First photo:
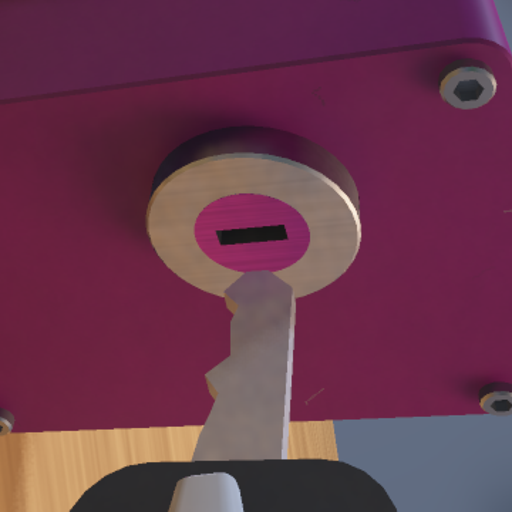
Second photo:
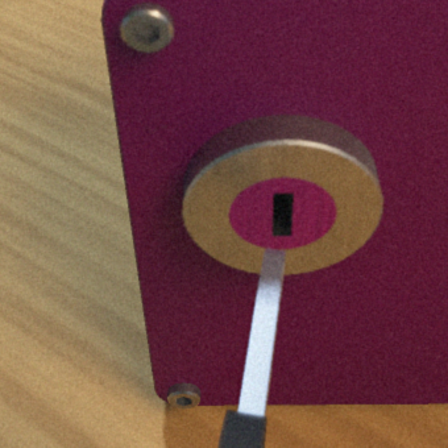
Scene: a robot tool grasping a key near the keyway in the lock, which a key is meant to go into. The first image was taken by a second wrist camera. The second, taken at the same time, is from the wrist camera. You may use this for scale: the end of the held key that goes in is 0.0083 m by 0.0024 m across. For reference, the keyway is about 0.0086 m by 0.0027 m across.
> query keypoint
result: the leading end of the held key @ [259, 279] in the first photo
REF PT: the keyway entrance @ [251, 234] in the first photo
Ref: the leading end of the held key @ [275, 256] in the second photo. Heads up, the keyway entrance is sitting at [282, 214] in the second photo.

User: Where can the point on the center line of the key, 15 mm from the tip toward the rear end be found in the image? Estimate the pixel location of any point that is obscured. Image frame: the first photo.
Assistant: [246, 387]
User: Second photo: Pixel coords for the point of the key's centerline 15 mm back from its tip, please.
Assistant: [259, 370]
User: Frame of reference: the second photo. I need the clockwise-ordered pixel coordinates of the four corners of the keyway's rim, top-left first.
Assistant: [273, 192], [294, 192], [291, 236], [271, 236]
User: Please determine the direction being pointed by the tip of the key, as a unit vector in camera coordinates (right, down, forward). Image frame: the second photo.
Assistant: [0.18, -0.58, 0.79]
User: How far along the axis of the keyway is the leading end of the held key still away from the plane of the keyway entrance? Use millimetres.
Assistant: 7.9 mm
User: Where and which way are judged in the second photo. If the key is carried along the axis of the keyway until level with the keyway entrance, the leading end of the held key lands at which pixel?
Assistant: [272, 206]
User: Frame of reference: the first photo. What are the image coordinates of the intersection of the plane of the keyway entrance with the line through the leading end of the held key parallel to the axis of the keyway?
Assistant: [262, 225]
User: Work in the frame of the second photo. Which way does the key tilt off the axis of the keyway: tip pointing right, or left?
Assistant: Right
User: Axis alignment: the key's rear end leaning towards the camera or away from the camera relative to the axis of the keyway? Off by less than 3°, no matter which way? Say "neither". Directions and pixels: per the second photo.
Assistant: neither
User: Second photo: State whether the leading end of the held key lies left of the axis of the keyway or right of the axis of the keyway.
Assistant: Left
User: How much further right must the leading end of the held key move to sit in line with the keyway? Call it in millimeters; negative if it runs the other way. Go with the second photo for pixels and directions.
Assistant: 1.3
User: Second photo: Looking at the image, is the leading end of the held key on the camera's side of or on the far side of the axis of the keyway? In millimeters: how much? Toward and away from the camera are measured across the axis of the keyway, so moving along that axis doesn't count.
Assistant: 1.8 mm to the camera's side
